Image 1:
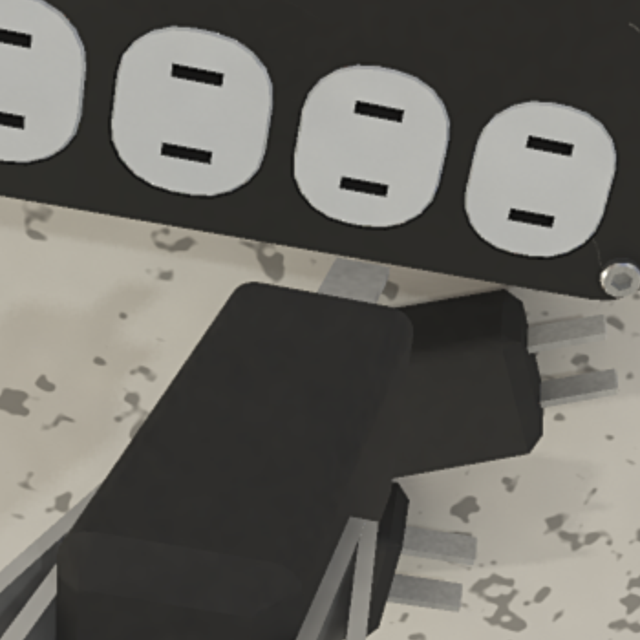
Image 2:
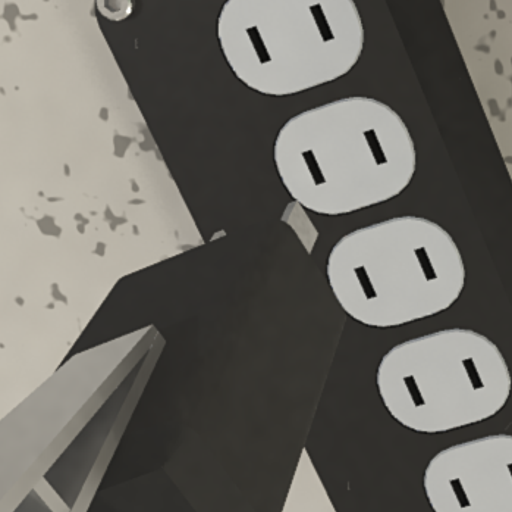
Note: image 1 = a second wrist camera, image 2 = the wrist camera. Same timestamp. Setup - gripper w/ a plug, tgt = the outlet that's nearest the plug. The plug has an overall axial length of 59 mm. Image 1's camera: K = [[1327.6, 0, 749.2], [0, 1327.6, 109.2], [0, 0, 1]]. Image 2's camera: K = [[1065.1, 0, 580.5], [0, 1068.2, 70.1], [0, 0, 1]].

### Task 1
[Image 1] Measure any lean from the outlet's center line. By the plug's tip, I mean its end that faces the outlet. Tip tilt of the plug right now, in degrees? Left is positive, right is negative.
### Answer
-7°
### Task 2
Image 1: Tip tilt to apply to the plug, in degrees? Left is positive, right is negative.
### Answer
+7°
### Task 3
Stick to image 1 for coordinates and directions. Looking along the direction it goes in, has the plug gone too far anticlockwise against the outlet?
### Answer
Yes
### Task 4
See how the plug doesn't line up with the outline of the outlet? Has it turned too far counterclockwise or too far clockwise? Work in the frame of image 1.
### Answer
counterclockwise
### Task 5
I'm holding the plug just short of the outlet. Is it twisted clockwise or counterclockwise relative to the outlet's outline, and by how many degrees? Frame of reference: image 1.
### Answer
Counterclockwise, 4 degrees.
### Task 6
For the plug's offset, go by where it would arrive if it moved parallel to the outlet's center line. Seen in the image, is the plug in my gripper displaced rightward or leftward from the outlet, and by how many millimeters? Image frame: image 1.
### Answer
Rightward, 3.7 mm
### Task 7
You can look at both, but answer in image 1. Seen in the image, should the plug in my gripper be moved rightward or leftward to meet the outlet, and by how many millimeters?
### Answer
Leftward, 3.7 mm
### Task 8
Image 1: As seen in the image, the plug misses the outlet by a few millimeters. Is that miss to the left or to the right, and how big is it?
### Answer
To the right, 3.7 mm
